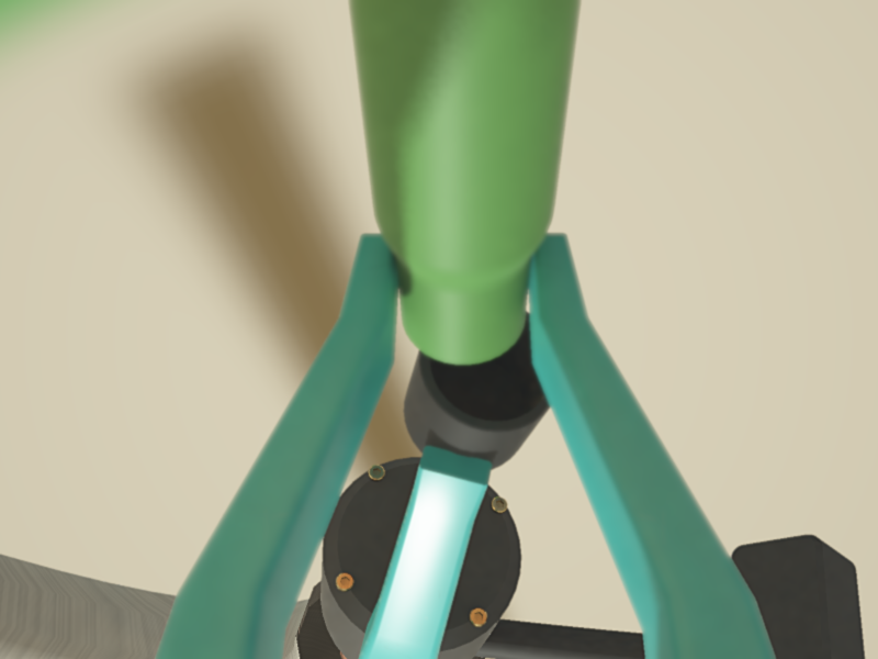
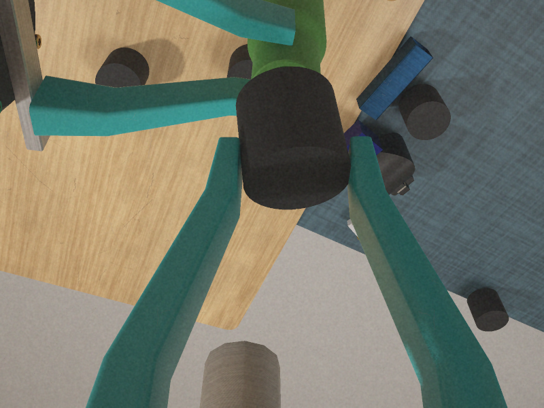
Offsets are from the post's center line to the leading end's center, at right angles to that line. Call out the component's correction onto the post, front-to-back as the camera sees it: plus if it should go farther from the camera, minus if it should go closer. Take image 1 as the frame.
+1 mm

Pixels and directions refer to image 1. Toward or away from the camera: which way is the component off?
Toward the camera

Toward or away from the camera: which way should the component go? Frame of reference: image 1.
Away from the camera

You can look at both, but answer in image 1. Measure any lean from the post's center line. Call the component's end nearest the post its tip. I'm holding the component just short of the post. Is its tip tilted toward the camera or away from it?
Toward the camera.

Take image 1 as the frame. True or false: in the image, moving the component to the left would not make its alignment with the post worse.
True

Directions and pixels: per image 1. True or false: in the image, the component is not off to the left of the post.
True

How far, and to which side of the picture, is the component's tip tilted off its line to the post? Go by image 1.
10° to the right

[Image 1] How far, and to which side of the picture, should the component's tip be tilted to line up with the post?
10° to the left
